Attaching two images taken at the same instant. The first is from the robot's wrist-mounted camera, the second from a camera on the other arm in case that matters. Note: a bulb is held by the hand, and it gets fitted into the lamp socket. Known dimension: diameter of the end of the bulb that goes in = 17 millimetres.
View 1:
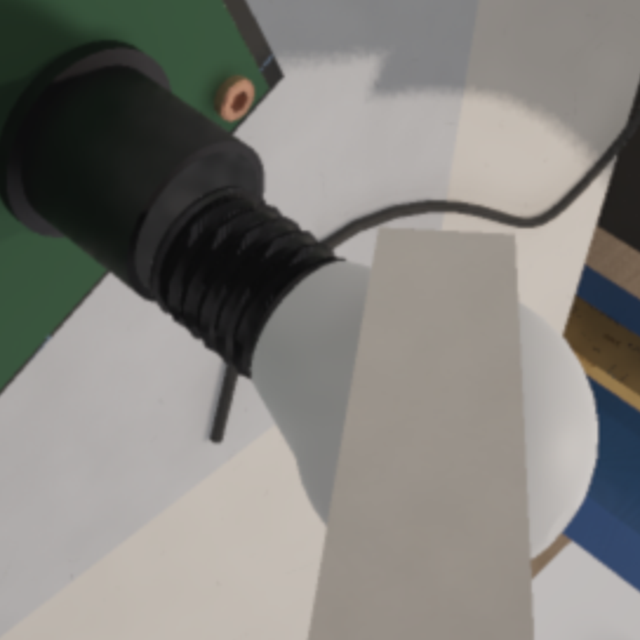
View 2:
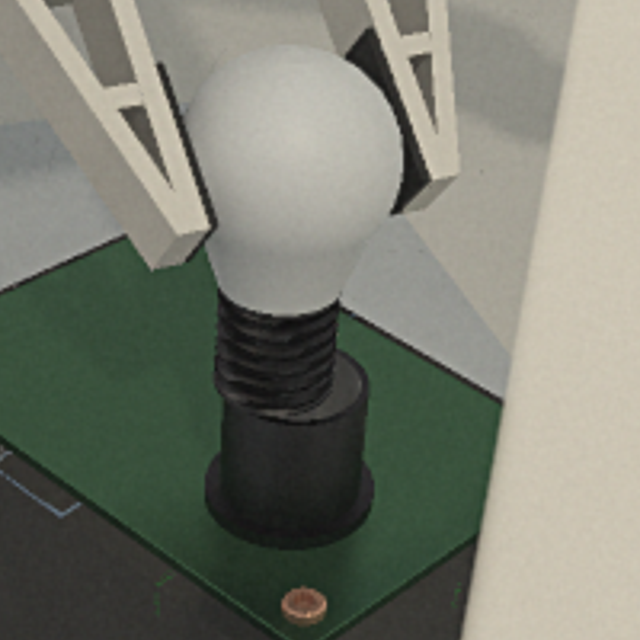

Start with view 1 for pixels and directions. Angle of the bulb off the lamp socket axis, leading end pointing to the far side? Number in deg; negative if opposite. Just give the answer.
1

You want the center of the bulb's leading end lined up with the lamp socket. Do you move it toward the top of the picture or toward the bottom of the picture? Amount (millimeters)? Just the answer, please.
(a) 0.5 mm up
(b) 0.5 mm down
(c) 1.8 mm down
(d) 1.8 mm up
d

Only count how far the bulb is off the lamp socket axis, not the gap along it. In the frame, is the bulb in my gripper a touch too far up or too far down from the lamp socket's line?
down

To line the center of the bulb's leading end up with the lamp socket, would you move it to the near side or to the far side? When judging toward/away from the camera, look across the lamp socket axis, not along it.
near side

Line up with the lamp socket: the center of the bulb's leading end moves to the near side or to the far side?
near side

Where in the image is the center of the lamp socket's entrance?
(198, 224)

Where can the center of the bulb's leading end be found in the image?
(203, 248)

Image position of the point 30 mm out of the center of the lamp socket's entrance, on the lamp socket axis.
(402, 376)

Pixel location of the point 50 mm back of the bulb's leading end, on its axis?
(558, 520)

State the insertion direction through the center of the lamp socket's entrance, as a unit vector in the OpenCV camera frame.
[-0.71, -0.55, 0.44]

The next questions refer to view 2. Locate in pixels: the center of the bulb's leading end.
(273, 384)

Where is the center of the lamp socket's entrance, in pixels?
(296, 381)

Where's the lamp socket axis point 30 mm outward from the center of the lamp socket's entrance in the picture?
(309, 197)

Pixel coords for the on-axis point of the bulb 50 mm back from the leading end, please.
(296, 60)

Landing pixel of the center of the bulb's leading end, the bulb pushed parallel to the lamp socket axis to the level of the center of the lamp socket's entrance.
(272, 387)

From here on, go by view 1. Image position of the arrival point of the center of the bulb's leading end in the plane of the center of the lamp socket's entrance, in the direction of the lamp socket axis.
(201, 246)

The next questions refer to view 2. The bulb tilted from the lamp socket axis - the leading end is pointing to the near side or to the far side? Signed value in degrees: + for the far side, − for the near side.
-1

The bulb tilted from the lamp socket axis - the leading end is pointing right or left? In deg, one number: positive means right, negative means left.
-1

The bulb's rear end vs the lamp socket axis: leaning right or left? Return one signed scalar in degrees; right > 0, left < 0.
1
